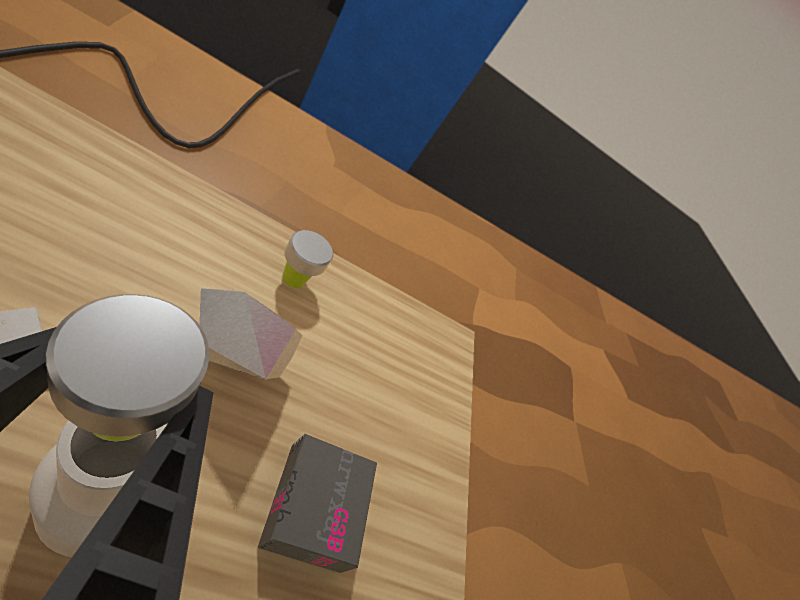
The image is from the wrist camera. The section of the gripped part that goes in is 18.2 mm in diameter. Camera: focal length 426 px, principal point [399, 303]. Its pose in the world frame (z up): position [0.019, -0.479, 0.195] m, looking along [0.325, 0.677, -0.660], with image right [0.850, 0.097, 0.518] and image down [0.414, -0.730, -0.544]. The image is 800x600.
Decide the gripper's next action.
It's lined up and straight, so guide it straight in.
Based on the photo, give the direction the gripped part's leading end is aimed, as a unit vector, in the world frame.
[0.00, 0.00, -1.00]
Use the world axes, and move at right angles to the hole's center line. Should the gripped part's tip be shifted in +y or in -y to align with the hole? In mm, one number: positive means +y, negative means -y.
0
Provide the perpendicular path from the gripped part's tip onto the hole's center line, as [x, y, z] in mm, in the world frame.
[0.0, 0.3, 0.0]
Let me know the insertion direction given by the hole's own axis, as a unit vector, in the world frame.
[0.00, 0.00, -1.00]
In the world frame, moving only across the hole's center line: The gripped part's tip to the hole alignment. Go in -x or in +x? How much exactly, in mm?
0 mm
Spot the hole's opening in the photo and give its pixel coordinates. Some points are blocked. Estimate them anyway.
[115, 440]
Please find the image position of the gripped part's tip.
[122, 410]
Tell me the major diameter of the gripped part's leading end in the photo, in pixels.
73 px
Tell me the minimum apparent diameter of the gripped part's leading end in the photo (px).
57 px
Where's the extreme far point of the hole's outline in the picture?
[123, 406]
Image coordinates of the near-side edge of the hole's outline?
[106, 477]
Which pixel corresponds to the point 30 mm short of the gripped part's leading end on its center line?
[135, 349]
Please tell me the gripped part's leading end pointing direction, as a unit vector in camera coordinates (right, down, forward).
[-0.51, 0.54, 0.66]
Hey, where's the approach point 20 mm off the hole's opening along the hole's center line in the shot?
[122, 411]
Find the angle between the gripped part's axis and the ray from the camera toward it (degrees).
21°
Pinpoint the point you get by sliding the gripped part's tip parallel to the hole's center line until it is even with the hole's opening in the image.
[115, 441]
